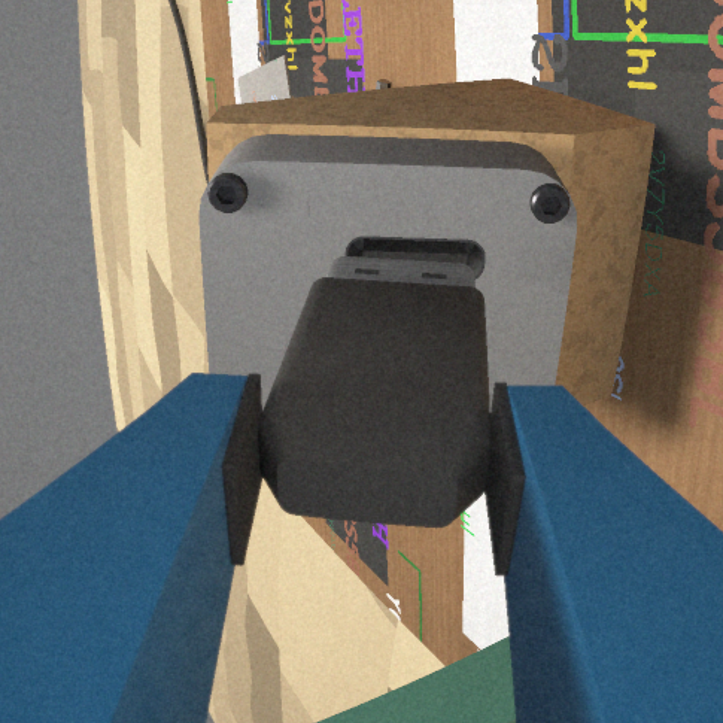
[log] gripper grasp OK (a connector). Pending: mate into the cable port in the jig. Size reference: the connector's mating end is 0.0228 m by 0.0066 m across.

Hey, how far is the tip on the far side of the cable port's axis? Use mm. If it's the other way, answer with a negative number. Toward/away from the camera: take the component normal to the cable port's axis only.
-3.0
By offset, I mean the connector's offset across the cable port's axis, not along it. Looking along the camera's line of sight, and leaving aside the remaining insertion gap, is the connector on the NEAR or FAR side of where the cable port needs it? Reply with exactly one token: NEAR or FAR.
NEAR
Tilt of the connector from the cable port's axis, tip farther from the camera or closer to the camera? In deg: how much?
farther, 1°
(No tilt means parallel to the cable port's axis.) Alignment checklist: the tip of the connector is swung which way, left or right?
right
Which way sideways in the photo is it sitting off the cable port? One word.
left
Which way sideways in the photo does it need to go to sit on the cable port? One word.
right
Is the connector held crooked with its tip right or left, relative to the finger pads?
right
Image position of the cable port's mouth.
(415, 259)
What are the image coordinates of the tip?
(402, 278)
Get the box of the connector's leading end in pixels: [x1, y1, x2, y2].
[330, 255, 474, 300]
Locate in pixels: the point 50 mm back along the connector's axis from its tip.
(368, 480)
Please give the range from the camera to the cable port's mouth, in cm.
14.2 cm
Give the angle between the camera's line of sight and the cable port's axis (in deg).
24°
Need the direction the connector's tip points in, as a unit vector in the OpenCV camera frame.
[0.13, -0.37, 0.92]
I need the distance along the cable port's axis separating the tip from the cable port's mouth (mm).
13.8 mm
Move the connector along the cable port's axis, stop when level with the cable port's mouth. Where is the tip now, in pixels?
(401, 244)
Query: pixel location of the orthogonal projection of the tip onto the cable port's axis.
(417, 295)
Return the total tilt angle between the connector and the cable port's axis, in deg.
4°
